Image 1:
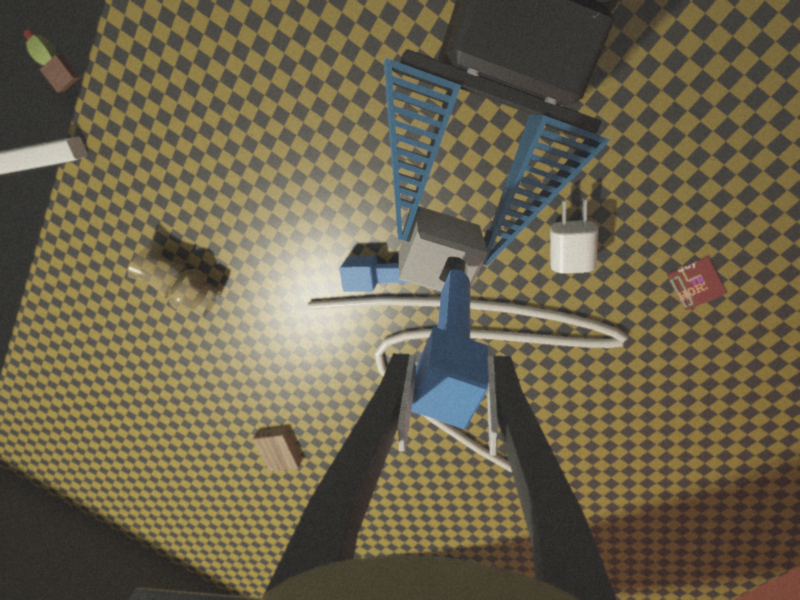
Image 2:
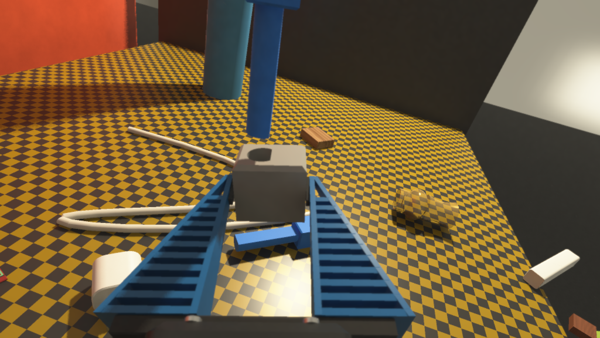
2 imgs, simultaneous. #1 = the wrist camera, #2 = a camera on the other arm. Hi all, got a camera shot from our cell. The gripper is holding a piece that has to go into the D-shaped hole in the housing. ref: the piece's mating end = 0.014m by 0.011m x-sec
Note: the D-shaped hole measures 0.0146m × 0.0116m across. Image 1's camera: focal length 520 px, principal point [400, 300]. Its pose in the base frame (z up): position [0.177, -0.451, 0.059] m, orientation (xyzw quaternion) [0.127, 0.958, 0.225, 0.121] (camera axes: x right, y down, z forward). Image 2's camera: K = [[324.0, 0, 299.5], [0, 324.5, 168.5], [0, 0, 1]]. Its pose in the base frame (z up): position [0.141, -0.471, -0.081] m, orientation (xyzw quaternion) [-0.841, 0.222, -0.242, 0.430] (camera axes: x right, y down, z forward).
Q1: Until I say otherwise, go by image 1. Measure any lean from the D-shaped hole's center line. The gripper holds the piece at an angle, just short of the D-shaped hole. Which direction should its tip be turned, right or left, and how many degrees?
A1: Left, 5.5 degrees

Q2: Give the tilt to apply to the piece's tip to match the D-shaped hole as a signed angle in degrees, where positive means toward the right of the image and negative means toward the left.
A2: -5.5°

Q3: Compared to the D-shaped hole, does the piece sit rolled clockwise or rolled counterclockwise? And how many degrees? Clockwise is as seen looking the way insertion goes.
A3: Counterclockwise, 0.4°

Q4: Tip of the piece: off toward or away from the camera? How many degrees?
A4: Away, 4.7°

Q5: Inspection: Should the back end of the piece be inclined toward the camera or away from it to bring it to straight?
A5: The back end should be inclined 4.7° away from the camera.
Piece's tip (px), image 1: [454, 283]
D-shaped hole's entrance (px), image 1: [452, 270]
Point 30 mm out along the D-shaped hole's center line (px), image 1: [457, 307]
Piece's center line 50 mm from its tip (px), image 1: [450, 350]
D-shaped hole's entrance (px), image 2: [262, 154]
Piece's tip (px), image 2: [261, 132]
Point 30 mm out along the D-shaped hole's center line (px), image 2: [259, 92]
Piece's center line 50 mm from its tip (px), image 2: [272, 14]
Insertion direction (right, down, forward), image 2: [-0.02, 0.87, 0.49]
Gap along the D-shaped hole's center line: 11.6 mm
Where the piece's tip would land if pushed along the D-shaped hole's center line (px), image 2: [262, 154]
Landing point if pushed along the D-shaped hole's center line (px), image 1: [452, 270]

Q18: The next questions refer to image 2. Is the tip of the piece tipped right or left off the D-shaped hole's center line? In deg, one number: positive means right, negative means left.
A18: -6.9

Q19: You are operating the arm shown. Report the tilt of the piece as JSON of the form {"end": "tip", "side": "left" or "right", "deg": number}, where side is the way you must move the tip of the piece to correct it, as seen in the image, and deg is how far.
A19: {"end": "tip", "side": "right", "deg": 6.9}
